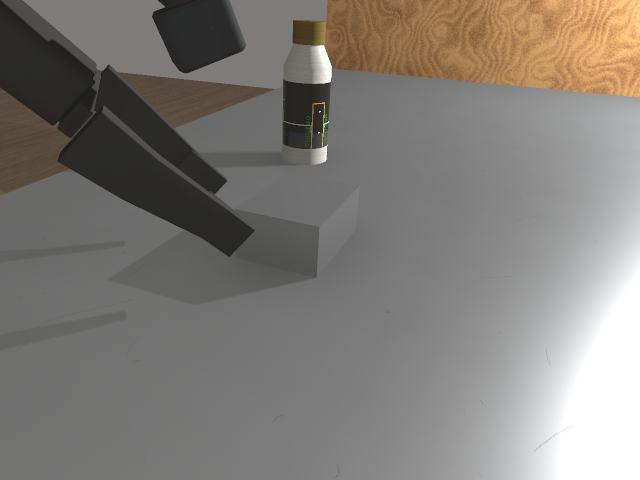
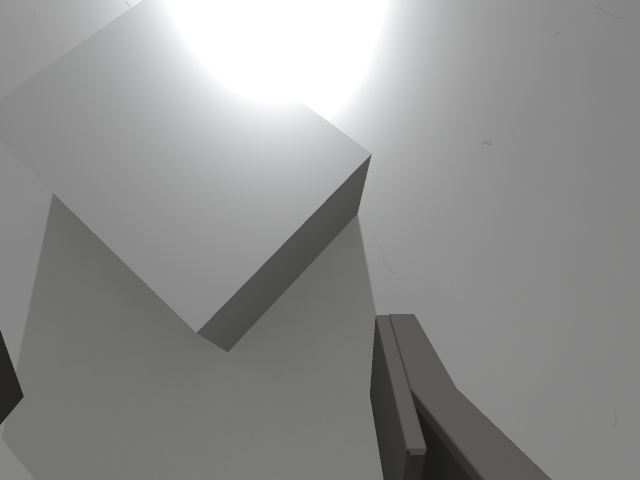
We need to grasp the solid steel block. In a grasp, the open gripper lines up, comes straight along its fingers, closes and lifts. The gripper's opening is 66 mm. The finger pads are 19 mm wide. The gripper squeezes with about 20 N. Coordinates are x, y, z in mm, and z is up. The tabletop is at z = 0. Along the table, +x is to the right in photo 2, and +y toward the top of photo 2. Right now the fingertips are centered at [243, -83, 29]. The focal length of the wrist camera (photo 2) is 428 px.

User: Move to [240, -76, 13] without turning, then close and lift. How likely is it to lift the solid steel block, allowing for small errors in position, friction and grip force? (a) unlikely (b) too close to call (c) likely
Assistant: a
